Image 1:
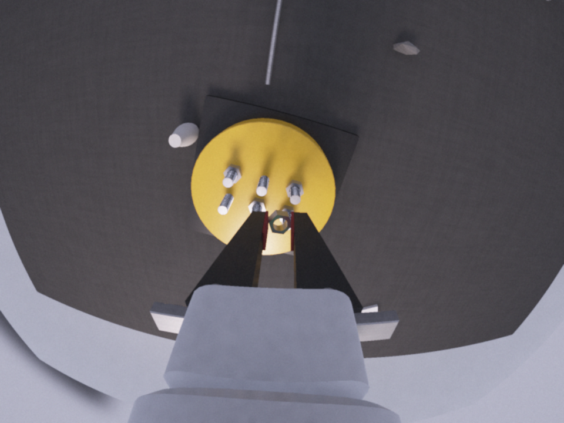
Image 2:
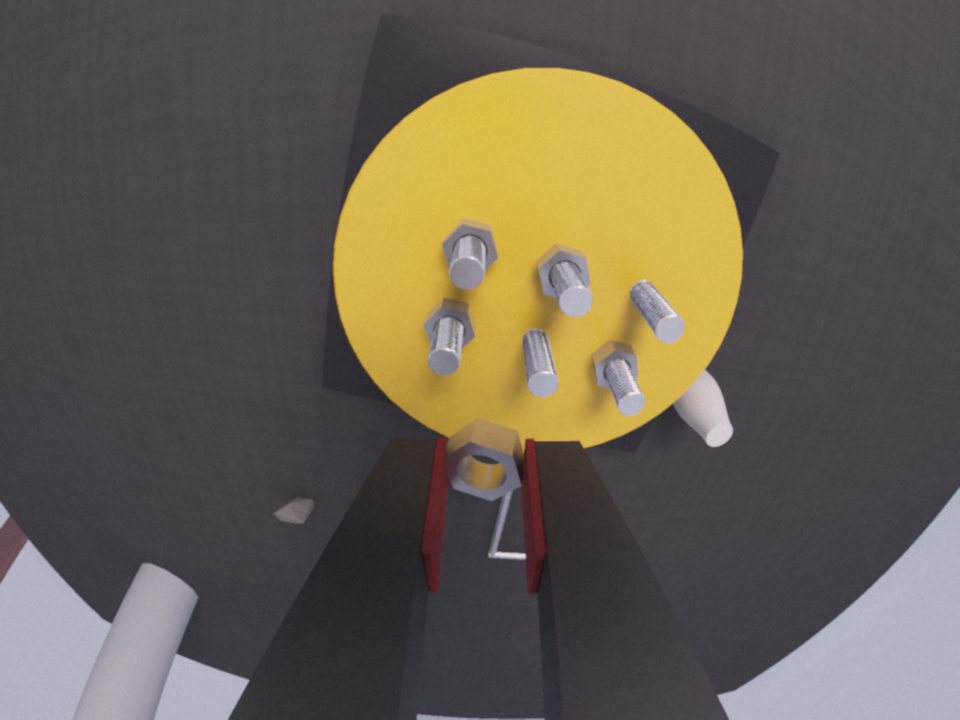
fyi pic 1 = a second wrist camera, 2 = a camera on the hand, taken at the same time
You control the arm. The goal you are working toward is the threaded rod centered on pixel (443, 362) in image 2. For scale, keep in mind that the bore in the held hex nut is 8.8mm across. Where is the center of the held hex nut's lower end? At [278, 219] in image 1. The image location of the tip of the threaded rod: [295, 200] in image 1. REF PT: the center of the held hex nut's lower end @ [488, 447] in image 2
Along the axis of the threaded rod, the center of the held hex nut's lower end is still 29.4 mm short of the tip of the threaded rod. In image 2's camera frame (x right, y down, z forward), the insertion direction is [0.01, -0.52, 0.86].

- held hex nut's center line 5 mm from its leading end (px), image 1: [280, 223]
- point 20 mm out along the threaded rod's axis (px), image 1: [295, 213]
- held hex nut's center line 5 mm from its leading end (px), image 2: [483, 466]
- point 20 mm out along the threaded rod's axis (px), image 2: [434, 414]
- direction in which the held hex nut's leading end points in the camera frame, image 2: [0.19, -0.50, 0.84]
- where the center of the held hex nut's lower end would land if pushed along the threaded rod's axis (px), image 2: [489, 363]
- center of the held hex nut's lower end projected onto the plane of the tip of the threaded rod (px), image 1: [280, 199]
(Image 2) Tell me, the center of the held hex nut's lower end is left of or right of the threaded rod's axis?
right
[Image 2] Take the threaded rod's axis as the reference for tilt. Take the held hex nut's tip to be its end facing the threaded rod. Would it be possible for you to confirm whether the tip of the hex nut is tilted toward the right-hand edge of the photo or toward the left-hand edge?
It is tilted toward the right-hand edge.
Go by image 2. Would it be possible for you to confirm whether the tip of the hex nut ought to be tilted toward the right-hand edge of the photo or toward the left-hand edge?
It ought to be tilted toward the left-hand edge.
